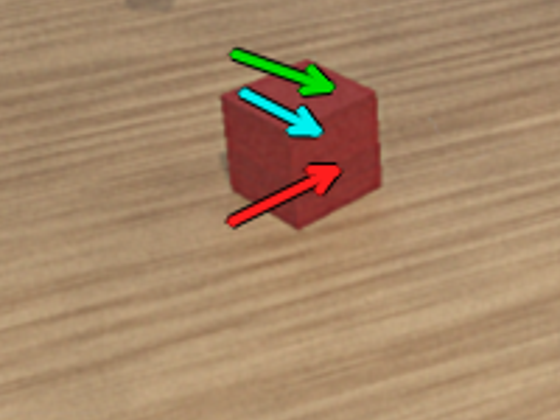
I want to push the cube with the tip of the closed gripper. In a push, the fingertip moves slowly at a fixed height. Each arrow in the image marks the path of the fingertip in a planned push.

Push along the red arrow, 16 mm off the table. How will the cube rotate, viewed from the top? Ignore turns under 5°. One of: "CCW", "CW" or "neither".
CCW

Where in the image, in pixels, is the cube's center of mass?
[302, 141]

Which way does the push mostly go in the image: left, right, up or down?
right

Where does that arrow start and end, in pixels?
From [232, 221] to [334, 170]
